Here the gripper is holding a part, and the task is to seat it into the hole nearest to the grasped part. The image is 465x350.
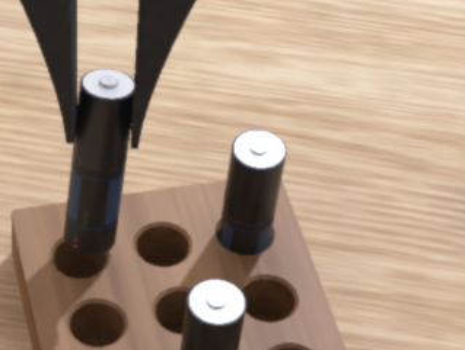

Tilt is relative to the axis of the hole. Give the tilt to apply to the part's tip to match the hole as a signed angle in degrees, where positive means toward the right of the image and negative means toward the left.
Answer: +4°

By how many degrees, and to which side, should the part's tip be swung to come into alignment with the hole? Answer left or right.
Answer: 4 degrees, right

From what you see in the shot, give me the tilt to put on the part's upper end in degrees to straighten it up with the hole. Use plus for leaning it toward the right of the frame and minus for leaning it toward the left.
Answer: -4°

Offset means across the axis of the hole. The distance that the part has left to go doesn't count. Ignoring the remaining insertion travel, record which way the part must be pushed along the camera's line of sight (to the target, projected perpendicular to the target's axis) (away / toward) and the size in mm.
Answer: Toward, 1.8 mm

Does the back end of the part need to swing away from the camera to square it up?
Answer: No

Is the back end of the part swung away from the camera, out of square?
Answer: Yes

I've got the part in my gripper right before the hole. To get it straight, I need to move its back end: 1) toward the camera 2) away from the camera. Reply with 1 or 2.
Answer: 1

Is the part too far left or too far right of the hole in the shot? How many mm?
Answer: Right, 3.1 mm
